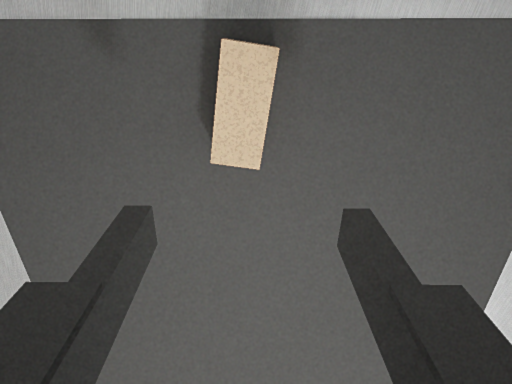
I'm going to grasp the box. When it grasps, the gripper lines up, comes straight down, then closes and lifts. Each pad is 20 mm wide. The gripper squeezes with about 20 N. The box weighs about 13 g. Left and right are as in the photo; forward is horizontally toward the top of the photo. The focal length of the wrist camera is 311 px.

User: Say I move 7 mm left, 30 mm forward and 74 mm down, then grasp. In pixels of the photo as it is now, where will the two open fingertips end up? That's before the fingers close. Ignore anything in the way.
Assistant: (170, 118) and (303, 121)

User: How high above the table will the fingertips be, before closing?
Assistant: 7 mm

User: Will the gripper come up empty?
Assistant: No

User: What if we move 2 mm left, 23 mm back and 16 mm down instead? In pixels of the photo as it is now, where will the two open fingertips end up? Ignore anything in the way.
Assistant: (166, 244) and (322, 246)

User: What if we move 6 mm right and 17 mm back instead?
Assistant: (173, 253) and (347, 255)
